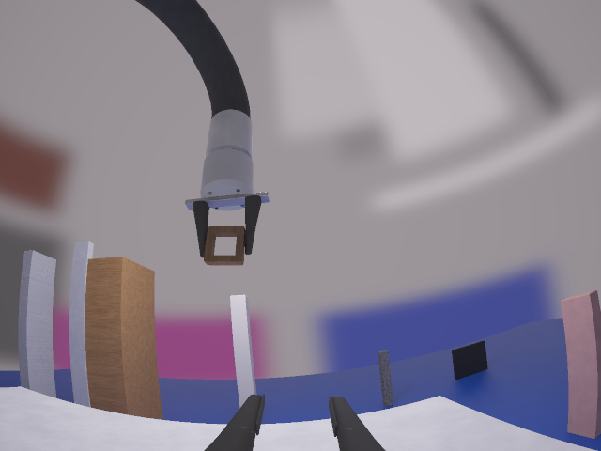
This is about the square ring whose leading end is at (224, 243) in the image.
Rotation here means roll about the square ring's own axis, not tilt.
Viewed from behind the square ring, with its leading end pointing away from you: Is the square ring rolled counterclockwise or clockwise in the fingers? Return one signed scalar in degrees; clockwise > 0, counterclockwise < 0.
-5
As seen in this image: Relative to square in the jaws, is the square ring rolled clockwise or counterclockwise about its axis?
Clockwise
